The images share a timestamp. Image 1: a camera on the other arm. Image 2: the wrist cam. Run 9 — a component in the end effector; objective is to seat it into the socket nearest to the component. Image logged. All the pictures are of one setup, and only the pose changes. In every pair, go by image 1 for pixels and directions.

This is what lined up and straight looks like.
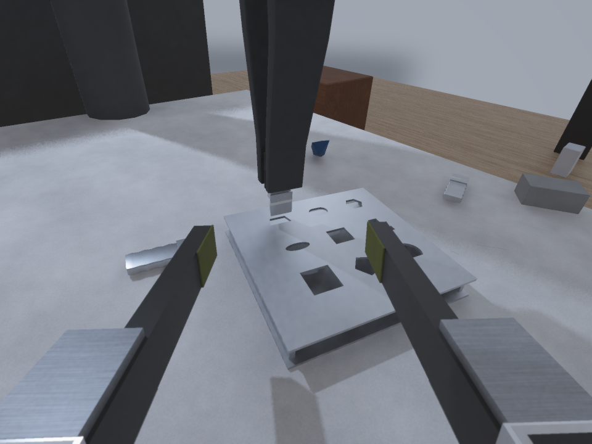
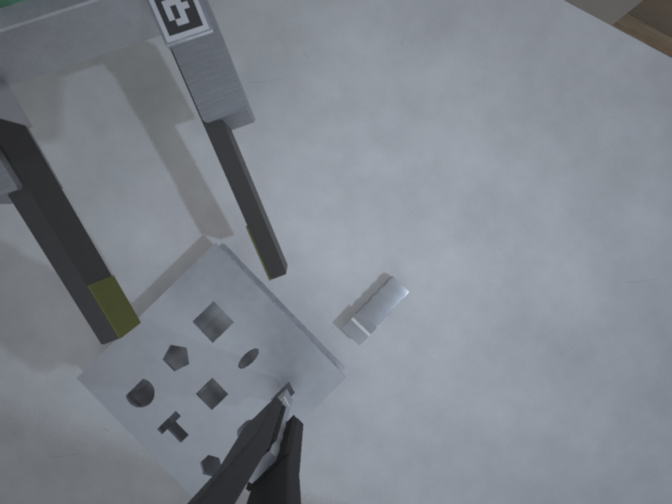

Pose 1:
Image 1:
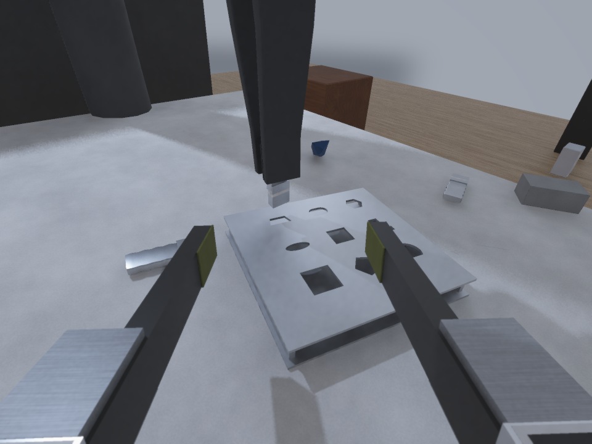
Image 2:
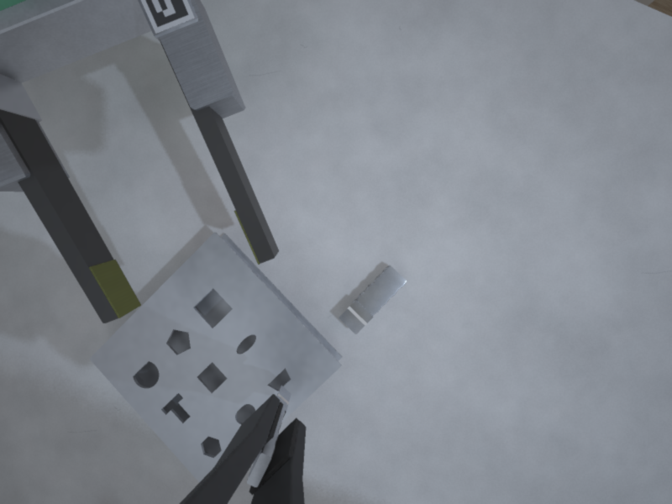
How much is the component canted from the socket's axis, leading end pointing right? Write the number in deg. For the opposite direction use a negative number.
+2

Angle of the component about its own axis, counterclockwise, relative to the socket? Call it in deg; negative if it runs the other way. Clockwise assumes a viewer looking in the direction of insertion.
+20

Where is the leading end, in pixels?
(277, 203)
